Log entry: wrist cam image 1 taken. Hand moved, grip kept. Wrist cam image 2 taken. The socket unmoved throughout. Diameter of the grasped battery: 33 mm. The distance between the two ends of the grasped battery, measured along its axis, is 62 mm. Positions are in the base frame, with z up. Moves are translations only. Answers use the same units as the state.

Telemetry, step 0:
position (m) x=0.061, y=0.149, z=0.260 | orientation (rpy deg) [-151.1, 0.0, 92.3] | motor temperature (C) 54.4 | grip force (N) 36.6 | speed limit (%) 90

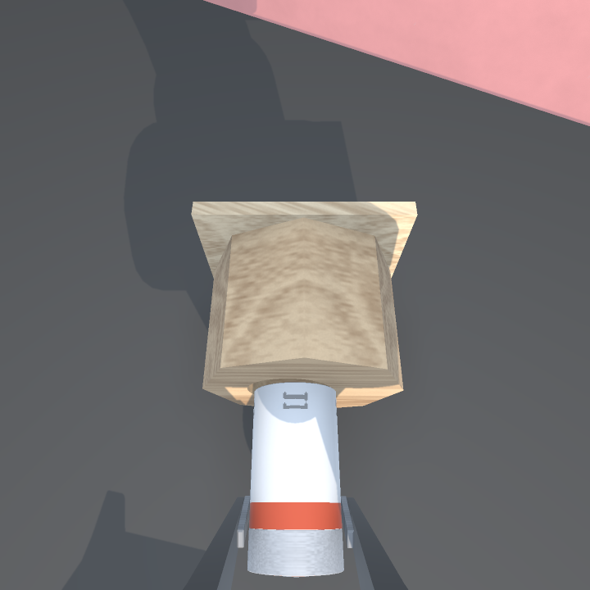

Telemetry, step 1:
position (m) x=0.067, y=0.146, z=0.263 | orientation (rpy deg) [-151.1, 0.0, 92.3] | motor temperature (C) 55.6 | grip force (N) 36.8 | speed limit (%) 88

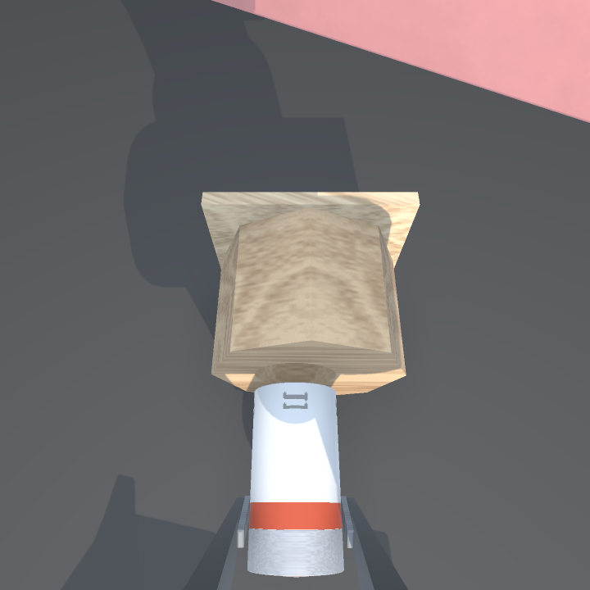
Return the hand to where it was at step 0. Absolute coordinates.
x=0.061, y=0.149, z=0.260
